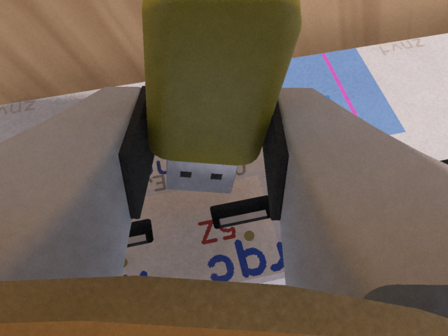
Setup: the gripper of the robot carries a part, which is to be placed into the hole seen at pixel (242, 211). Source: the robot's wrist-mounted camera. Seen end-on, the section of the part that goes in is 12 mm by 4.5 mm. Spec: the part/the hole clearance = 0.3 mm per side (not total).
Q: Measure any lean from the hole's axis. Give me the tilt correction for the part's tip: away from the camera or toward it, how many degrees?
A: Away from the camera, 2°
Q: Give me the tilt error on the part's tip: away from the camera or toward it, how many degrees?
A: Toward the camera, 2°
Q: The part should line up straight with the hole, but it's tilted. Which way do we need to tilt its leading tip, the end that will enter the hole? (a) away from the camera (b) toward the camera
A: a
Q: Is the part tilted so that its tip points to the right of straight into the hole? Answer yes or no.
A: no
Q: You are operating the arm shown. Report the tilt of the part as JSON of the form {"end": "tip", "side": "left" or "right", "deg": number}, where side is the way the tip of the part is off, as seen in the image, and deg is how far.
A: {"end": "tip", "side": "left", "deg": 7}
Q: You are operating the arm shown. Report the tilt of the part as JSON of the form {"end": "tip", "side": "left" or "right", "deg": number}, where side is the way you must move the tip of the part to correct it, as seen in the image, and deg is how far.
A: {"end": "tip", "side": "right", "deg": 7}
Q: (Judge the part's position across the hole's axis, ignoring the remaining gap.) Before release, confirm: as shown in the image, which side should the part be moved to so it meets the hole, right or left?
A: Right
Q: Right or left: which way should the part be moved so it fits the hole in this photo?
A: right
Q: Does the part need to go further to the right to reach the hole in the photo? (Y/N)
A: Y
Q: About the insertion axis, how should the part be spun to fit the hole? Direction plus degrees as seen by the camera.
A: CCW 13°
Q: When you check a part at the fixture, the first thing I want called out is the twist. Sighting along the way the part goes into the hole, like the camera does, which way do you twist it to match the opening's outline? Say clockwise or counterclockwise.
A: counterclockwise
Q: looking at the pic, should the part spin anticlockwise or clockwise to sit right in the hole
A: anticlockwise
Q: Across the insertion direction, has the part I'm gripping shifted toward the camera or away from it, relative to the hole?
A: It has shifted away from the camera.
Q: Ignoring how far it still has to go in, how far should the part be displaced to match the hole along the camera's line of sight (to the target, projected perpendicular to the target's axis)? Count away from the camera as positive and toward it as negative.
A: -2.0 mm
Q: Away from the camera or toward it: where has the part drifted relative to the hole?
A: Away from it
